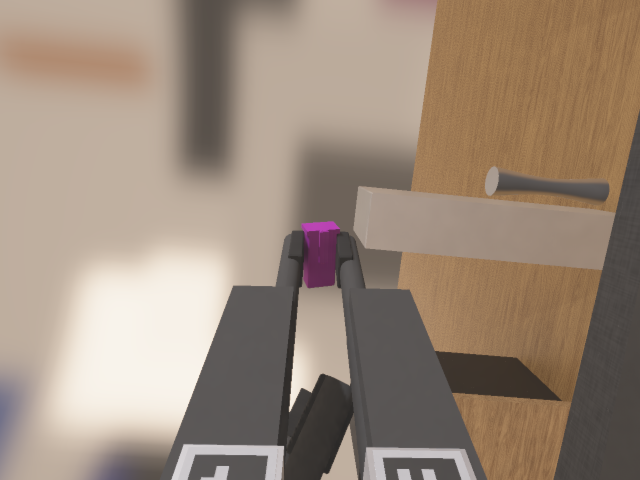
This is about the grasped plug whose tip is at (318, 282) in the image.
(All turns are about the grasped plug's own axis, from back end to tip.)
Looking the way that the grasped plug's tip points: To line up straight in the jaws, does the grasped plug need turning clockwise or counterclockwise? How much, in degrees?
clockwise, 16°
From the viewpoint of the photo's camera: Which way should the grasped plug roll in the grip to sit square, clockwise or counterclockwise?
clockwise
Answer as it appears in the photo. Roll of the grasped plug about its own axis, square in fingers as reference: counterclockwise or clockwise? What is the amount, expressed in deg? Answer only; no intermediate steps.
counterclockwise, 16°
